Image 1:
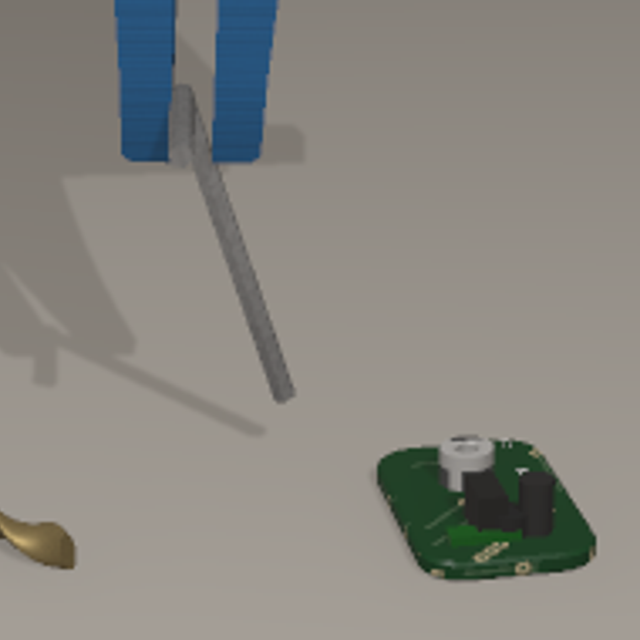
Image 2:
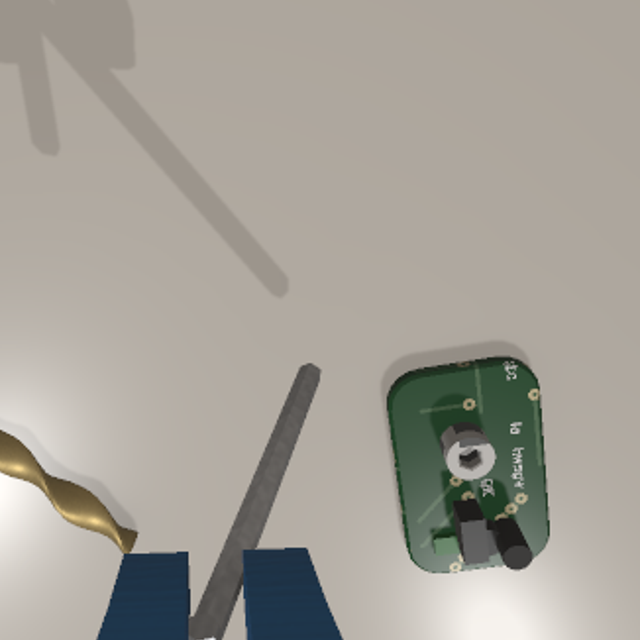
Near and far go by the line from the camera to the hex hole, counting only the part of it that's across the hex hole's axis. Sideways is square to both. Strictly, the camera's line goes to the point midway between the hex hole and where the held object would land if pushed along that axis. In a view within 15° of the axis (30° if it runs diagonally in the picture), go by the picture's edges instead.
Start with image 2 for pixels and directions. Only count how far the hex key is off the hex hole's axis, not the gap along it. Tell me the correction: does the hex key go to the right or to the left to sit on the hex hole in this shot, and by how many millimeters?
To the right, 18.8 millimeters

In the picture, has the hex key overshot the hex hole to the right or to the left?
It has overshot to the left.

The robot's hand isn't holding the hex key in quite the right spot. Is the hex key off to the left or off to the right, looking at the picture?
It's off to the left.

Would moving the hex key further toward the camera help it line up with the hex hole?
No

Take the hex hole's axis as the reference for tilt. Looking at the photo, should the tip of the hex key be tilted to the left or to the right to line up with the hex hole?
To the left.

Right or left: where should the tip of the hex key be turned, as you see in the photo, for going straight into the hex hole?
left

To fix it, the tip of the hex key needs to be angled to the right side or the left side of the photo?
It needs to be angled to the left side.

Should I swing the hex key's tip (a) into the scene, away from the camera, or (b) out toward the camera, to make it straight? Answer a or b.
a

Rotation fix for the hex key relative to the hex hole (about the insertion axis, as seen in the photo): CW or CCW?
CCW

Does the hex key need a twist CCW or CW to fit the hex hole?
It needs a 9° twist CCW.
